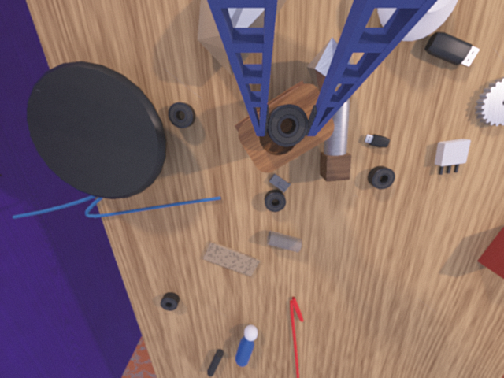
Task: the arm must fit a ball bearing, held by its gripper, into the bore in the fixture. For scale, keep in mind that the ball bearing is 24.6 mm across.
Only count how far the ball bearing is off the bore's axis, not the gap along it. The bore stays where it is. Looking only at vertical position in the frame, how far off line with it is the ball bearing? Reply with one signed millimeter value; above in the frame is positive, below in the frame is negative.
+7.2 mm
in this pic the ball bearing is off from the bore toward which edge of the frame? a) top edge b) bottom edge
a
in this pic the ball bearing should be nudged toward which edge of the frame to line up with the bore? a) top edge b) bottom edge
b
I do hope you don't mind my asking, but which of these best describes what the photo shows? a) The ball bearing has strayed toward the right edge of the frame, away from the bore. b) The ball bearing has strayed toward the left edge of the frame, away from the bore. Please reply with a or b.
a
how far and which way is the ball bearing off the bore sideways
3.7 mm right
